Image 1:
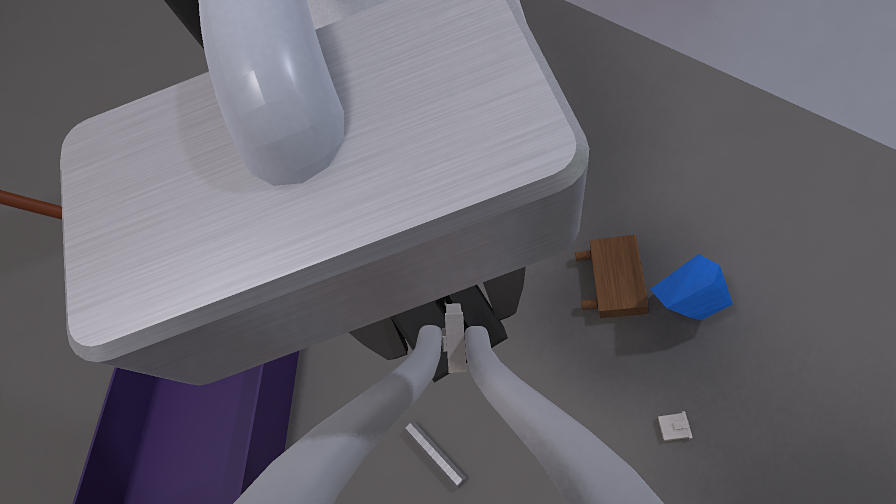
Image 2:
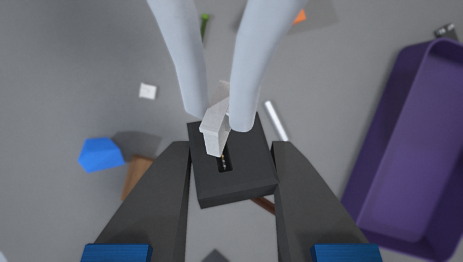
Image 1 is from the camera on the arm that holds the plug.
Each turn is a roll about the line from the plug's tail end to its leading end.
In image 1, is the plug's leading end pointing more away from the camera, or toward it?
away

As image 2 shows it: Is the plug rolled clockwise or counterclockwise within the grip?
counterclockwise

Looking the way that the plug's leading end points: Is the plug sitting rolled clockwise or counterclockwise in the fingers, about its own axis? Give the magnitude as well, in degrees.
4° counterclockwise
